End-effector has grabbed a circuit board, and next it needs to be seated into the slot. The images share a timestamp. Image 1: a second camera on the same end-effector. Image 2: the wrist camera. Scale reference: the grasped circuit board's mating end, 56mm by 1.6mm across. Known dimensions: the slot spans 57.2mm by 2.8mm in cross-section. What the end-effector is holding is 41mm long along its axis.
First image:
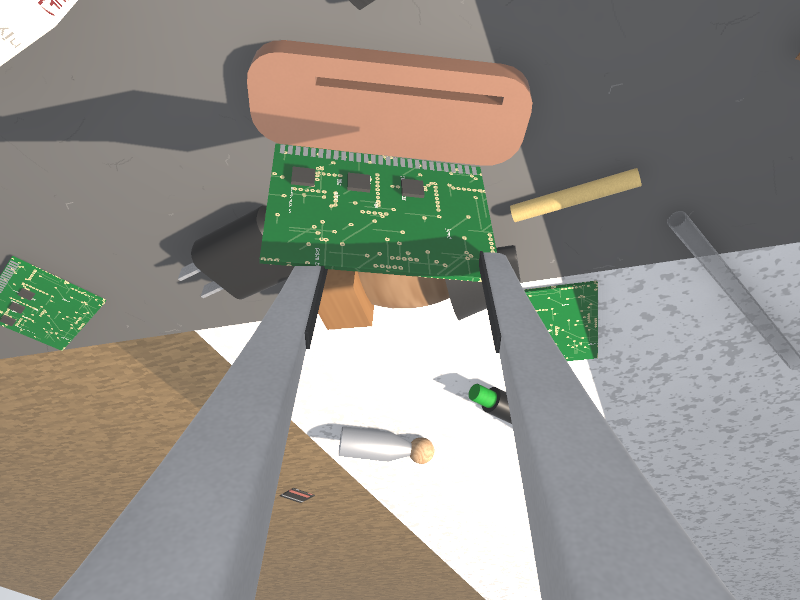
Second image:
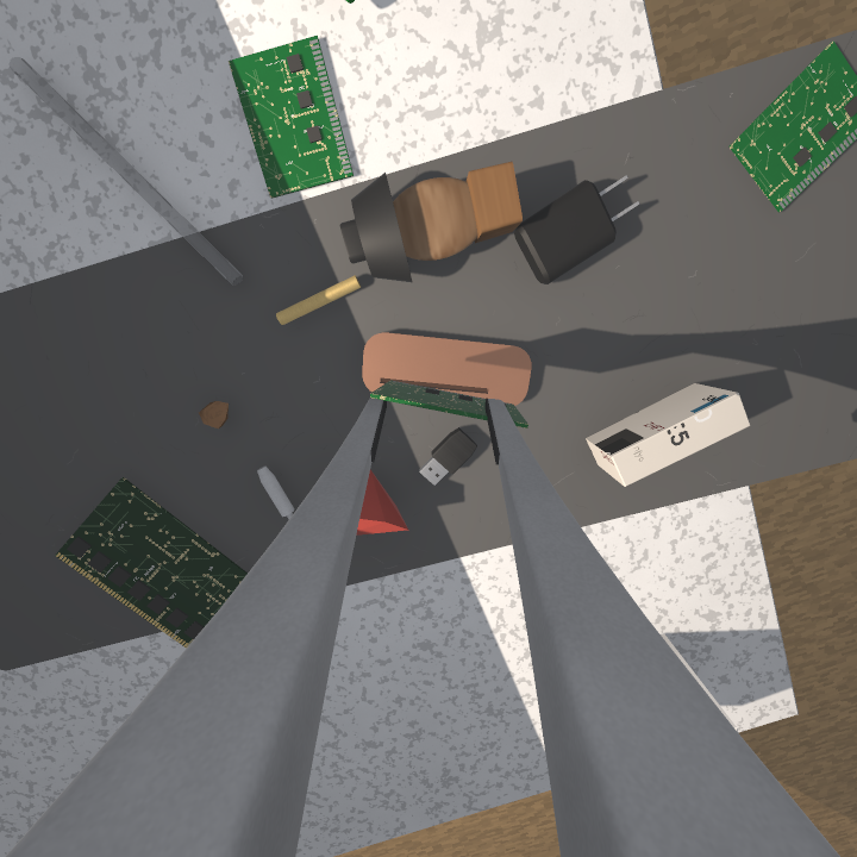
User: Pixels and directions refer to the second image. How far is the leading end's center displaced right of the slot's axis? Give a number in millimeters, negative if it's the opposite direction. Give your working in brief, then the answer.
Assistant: Leading end at [451, 393], slot at [434, 385]
Gap along the axis ≈ 31.3 mm
Pushed straight in, it lands at [447, 383]
Its miss has a component of 13.3 px right
Scale that way ≈ 1.9 px/mm
Offset = 13.3 / 1.9 = 7.0 mm
Final answer: 7.0

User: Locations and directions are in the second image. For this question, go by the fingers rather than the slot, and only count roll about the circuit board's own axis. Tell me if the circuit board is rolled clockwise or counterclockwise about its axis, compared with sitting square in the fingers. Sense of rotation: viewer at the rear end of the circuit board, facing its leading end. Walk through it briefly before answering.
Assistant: Across its leading end, its midline runs from [392, 382] to [511, 405]
Square in the fingers, that would run from [391, 392] to [512, 395]
So it's rolled about 10° clockwise
Final answer: clockwise

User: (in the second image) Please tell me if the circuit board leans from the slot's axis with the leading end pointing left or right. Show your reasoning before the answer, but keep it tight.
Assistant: Leading end at [451, 393]
30 mm back along its center line: [449, 405]
If it were straight, that would be at [456, 407]
The difference has a component of 6.9 px left
At about 2.66 px/mm, that's 6.9 / 2.66 = 2.6 mm
Its rear end leans asin(2.6 / 30) = 5° that way, so its leading end points right
Final answer: right

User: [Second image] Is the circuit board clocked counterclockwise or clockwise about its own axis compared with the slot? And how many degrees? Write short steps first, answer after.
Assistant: Across its leading end, its midline runs from [392, 382] to [511, 405]
Matched to the slot, that would run from [391, 387] to [512, 400]
So it's rolled about 5° clockwise
Final answer: 5° clockwise

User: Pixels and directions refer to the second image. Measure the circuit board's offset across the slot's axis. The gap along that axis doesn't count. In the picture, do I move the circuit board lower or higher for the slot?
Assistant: Move it lower in the picture.

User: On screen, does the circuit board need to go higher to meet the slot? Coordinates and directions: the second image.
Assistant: No

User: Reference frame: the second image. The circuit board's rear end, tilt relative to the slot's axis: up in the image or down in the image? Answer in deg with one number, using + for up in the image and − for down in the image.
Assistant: 1

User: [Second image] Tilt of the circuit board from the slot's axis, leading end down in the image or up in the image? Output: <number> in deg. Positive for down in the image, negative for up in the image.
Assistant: 1
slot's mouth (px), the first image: [409, 91]
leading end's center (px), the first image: [380, 157]
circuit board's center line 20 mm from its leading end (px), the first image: [381, 207]
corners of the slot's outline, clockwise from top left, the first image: [315, 76], [504, 97], [502, 105], [315, 85]
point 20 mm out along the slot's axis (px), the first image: [407, 129]
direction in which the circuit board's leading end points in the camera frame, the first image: [-0.04, -0.78, 0.63]
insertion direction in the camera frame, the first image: [0.05, -0.76, 0.64]
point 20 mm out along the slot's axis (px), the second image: [435, 392]
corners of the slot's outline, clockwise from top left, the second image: [380, 377], [488, 388], [488, 393], [379, 383]
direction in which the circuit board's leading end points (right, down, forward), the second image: [0.07, -0.23, 0.97]
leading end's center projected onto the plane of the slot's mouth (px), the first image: [386, 93]

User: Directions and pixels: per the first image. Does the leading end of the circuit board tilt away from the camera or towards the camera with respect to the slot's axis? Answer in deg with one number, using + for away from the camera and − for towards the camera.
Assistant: -1

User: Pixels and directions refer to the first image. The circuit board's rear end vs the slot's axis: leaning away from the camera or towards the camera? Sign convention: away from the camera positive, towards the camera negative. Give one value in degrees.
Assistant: 1
